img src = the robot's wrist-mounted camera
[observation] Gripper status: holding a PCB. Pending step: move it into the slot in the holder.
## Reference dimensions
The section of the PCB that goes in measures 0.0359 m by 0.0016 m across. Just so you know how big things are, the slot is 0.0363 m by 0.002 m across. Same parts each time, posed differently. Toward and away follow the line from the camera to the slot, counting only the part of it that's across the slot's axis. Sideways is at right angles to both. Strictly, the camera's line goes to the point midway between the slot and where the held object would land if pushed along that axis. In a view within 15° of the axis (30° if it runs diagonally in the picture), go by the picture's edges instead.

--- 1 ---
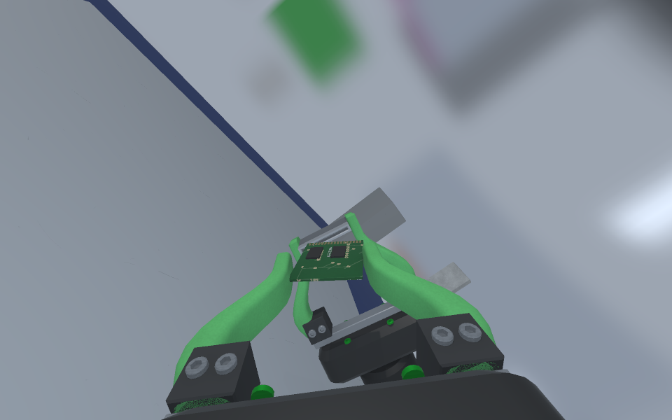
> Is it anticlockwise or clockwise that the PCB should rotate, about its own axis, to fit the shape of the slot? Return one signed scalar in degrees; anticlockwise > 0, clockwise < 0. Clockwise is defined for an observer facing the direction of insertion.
21

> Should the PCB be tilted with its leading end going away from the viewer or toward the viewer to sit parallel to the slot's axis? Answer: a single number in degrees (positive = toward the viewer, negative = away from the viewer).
-3

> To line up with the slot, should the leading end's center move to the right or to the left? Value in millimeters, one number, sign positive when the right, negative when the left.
-6.8

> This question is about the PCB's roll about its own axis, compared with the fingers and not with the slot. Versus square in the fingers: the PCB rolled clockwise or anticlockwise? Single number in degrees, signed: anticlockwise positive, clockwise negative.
0

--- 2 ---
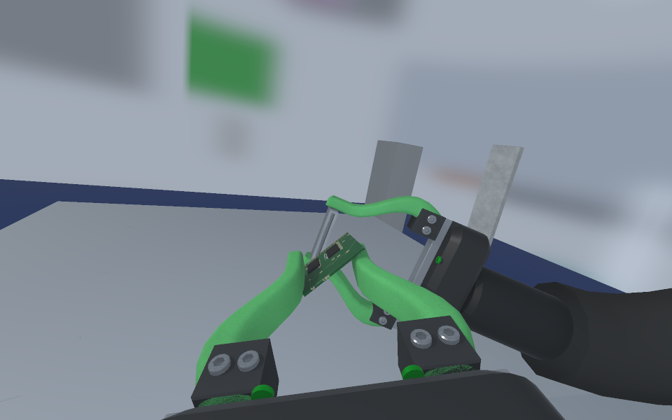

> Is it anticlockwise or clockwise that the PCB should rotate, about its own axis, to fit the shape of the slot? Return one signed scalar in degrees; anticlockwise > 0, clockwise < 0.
33

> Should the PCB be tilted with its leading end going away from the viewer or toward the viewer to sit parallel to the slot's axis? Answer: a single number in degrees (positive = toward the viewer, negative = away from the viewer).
7

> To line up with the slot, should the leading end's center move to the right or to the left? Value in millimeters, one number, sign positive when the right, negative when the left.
-0.8

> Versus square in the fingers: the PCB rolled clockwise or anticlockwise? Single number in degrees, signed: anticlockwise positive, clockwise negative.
31

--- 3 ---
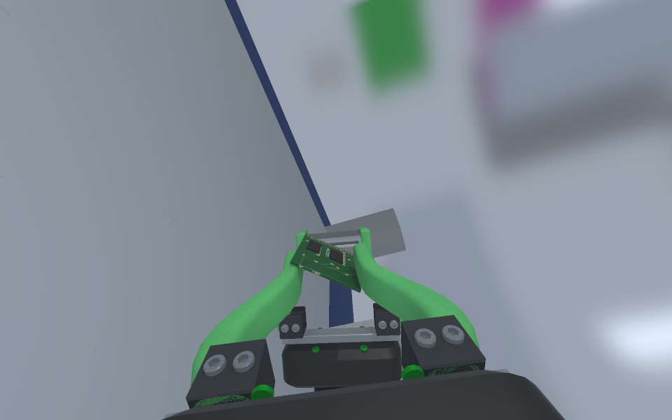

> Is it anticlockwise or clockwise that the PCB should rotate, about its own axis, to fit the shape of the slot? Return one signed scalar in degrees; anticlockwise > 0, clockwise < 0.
29

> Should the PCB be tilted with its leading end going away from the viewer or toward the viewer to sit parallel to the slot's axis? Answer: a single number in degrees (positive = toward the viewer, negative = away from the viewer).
0

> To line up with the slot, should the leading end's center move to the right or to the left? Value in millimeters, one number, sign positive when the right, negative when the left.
0.9

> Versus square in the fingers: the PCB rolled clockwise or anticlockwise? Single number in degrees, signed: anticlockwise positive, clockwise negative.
-29

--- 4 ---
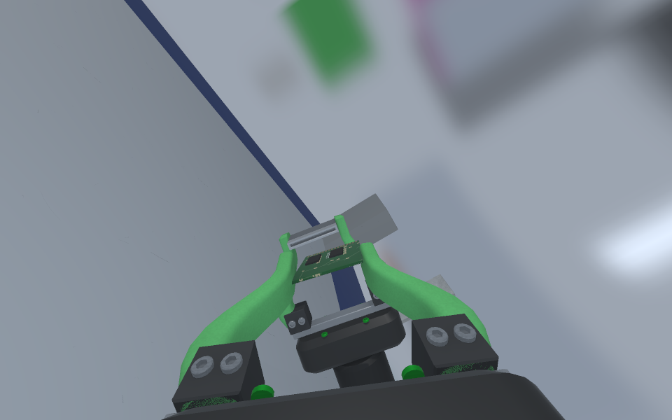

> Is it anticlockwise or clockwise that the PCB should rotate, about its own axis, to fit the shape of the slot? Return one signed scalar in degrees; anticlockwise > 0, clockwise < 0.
2

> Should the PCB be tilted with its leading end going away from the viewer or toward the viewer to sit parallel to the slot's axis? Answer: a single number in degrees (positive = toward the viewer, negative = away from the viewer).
6

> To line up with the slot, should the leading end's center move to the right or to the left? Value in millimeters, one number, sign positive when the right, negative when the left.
-13.3

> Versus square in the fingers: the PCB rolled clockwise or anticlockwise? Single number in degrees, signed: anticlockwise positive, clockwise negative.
12

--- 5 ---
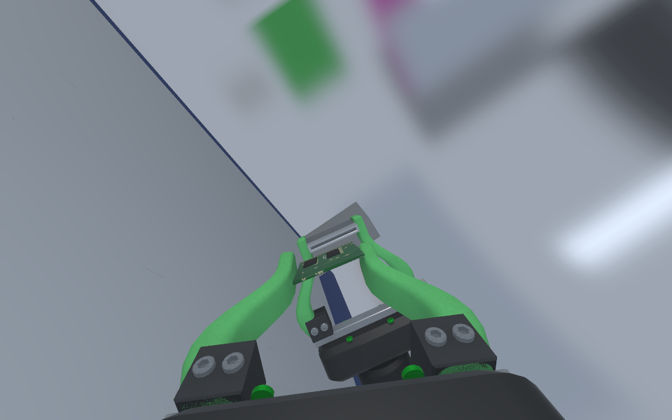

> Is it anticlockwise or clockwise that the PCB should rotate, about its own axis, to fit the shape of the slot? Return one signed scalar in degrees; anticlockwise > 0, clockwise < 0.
1

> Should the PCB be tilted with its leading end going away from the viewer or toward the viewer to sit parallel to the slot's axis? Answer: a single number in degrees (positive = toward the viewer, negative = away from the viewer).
10

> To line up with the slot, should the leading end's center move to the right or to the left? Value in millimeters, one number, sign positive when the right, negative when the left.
8.8

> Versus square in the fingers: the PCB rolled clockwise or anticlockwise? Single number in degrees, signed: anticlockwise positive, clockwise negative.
15

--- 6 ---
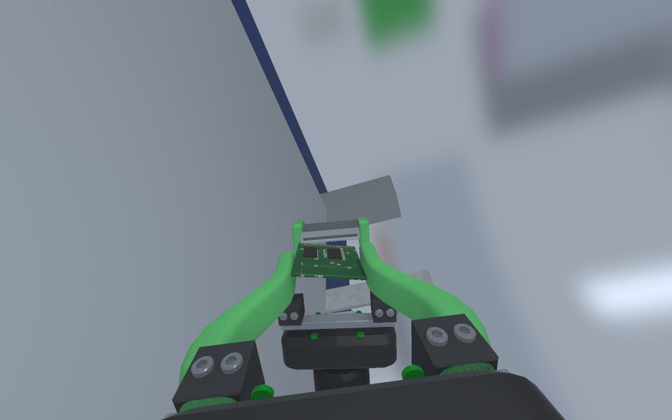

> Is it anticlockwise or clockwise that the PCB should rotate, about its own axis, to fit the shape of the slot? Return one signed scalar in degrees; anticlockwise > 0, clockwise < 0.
11

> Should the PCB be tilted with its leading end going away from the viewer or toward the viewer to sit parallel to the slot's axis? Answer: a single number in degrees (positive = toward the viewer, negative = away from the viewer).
8

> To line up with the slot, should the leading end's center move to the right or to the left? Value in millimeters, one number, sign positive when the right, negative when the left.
1.6

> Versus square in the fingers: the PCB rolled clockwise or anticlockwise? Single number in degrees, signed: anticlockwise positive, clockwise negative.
-11
